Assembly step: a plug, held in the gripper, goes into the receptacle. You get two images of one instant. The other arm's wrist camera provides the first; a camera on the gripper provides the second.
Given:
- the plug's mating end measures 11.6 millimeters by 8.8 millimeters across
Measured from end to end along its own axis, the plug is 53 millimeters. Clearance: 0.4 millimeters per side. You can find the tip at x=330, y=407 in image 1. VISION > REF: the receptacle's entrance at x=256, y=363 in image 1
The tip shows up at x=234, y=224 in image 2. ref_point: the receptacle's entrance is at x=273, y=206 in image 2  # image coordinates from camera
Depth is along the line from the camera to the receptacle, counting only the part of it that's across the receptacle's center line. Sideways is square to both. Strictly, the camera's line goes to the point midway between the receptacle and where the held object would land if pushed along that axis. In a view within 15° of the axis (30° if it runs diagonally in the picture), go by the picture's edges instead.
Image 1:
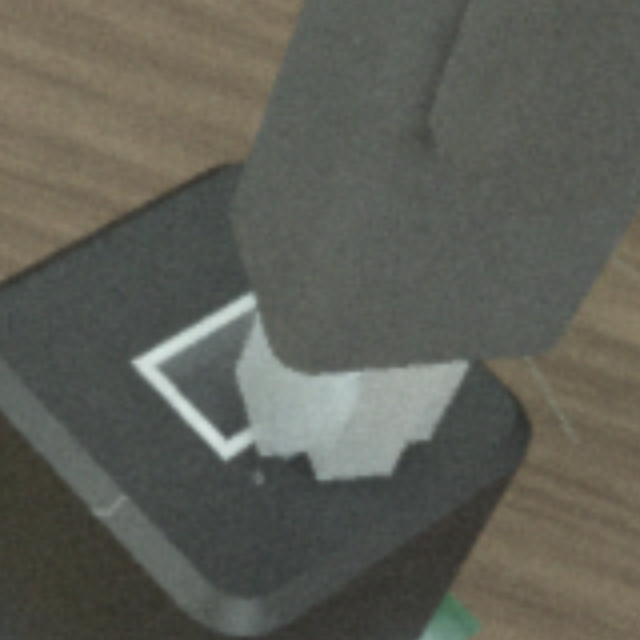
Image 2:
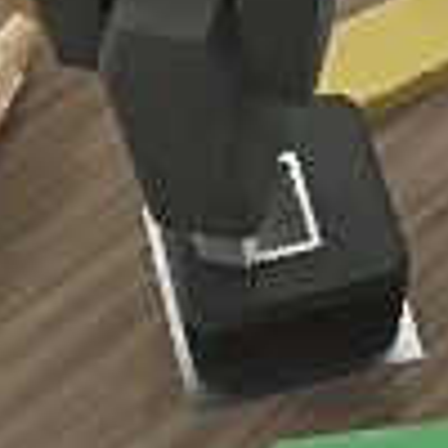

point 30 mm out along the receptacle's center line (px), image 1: x=379, y=44
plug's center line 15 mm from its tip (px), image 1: x=392, y=275
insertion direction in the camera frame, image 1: [-0.15, 0.59, 0.79]
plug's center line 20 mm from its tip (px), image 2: x=216, y=148
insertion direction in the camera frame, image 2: [0.01, 0.45, 0.89]
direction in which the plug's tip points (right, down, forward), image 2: [0.06, 0.48, 0.88]
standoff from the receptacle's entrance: 1 mm
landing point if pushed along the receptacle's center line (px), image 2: x=234, y=225
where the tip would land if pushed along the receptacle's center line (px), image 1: x=328, y=411
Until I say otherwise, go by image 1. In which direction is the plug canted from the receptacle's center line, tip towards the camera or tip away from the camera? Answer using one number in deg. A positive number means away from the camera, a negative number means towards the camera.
3
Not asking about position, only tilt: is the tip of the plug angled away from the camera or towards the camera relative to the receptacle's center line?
away
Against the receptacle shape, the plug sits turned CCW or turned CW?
CW
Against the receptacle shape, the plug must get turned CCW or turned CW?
CCW
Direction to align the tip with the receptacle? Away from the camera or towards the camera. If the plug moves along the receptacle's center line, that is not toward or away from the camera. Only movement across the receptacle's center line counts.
away
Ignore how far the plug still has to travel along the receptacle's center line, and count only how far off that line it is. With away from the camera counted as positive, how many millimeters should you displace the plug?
2 mm
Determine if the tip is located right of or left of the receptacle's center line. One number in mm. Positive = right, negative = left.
6
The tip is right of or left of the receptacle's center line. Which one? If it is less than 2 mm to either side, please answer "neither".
right
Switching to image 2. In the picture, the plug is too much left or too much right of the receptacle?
Too much left
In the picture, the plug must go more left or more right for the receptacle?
More right
